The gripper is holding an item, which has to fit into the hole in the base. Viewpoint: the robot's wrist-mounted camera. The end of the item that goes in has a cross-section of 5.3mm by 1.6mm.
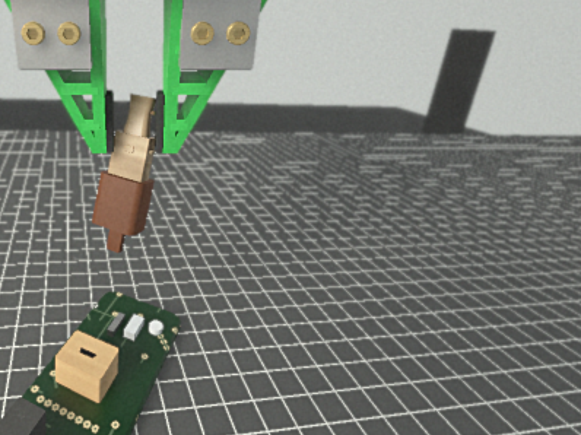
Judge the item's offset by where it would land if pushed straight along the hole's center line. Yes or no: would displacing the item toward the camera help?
Yes

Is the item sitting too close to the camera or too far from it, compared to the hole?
Too far

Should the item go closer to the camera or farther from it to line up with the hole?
Closer

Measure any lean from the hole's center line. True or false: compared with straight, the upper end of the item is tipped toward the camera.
False

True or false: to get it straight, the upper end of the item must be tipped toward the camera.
True

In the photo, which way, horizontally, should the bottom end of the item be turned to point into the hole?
Right

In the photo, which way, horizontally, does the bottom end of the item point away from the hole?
Left

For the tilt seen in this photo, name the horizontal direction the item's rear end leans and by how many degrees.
Right, 9°

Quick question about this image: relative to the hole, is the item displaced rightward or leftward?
It's displaced rightward.

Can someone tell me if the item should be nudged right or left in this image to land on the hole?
It should be nudged left.
